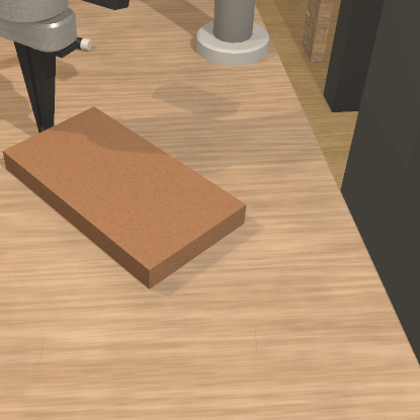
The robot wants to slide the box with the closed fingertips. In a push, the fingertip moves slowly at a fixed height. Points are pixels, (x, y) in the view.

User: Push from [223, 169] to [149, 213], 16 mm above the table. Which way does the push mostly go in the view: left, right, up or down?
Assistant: left

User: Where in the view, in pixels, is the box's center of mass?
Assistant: [117, 185]

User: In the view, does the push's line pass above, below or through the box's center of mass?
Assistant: Below it

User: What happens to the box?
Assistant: It slides, and turns clockwise by about 30° (seen from above).
